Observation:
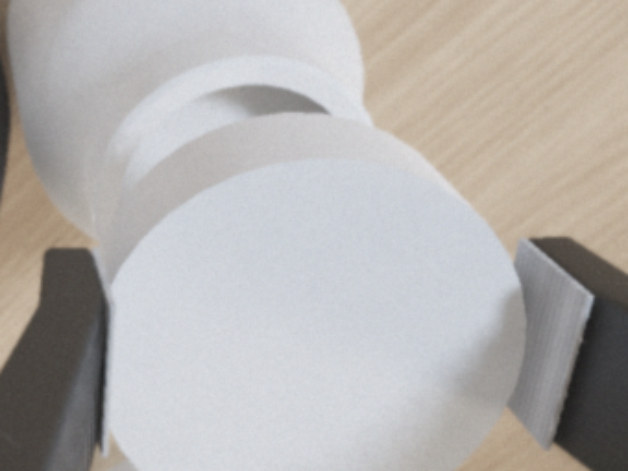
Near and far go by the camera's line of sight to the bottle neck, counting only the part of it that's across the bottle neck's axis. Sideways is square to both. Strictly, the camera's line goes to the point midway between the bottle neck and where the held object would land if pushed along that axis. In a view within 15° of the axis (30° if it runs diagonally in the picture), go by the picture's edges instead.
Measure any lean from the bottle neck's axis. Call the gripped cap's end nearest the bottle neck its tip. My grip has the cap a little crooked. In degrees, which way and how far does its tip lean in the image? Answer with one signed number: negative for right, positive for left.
-2°

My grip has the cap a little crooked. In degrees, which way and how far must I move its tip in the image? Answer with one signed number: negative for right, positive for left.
2°

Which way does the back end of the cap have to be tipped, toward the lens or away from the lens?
Away from the lens

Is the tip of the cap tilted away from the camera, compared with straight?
Yes

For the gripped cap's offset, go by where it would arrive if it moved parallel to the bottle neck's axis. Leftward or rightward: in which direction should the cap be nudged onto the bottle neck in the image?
Rightward

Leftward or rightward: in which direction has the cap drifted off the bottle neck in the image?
Leftward

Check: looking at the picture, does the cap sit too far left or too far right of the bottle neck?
Too far left

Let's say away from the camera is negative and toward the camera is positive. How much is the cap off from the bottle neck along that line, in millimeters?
+2.1 mm

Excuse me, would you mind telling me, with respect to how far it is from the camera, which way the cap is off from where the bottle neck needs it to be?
Too near the camera
